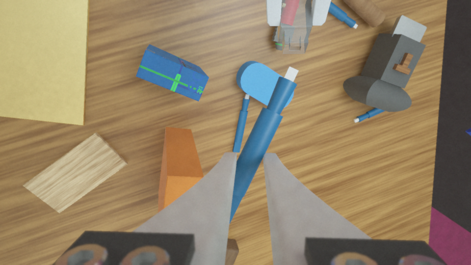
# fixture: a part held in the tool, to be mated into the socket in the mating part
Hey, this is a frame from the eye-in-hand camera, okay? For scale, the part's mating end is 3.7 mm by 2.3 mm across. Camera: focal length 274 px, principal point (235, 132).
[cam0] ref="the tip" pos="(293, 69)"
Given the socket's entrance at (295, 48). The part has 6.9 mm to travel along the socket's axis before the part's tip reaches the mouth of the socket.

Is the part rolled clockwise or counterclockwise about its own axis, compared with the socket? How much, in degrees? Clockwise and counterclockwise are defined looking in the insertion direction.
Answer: Can't tell exactly from this view: somewhere between 18 degrees clockwise and 25 degrees counterclockwise. A closer look or another angle would help.

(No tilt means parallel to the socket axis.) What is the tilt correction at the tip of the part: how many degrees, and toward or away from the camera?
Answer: 16° away from the camera

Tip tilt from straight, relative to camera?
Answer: 16° toward the camera.

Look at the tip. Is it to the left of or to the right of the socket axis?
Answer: left

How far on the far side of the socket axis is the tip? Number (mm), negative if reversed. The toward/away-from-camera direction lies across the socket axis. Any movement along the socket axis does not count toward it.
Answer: 3

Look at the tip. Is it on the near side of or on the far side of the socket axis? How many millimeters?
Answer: far side, 3 mm

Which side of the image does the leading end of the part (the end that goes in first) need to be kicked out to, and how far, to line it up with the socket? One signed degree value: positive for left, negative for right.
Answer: 28°

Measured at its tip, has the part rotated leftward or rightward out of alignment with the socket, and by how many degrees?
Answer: Rightward, 28°

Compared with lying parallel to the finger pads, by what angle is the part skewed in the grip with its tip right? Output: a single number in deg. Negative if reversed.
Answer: 25

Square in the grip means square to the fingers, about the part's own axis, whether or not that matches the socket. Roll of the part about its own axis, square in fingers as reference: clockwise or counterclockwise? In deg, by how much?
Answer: Hard to tell from this view: probably between 35 degrees clockwise and 8 degrees counterclockwise. I'd look again from closer, or from another side.
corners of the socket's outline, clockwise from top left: (290, 46), (301, 46), (299, 50), (289, 50)
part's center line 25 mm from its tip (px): (264, 129)
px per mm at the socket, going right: 2.8
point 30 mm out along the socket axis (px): (298, 125)
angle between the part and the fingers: 81 degrees
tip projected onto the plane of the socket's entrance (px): (293, 52)
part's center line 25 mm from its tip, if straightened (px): (296, 133)
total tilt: 32 degrees
